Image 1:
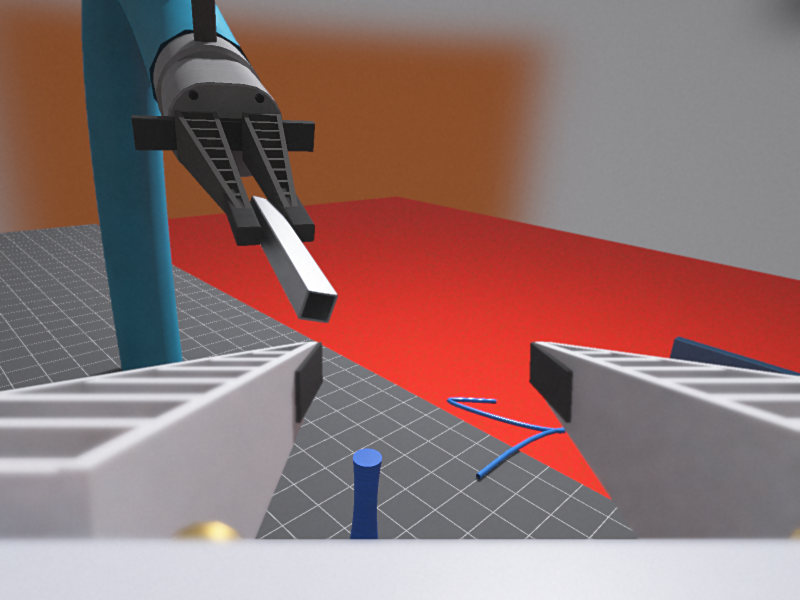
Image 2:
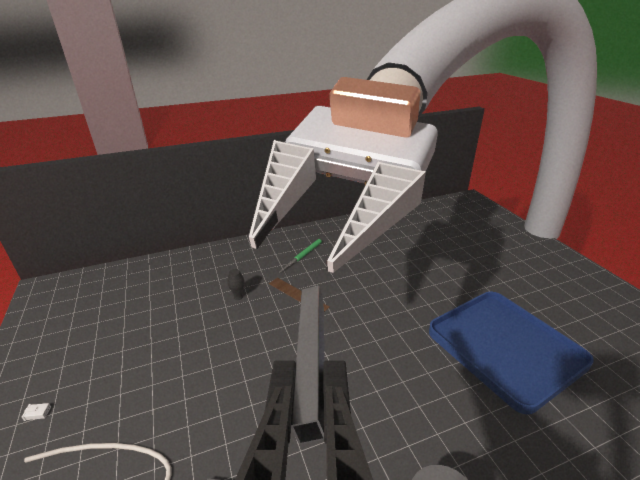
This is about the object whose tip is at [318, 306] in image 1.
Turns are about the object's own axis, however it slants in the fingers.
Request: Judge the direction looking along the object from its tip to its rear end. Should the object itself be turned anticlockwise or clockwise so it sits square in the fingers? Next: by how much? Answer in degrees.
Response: 16.5° anticlockwise

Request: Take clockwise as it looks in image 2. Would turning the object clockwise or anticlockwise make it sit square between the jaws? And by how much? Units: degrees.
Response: 16.5° clockwise

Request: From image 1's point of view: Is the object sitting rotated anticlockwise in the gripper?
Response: No
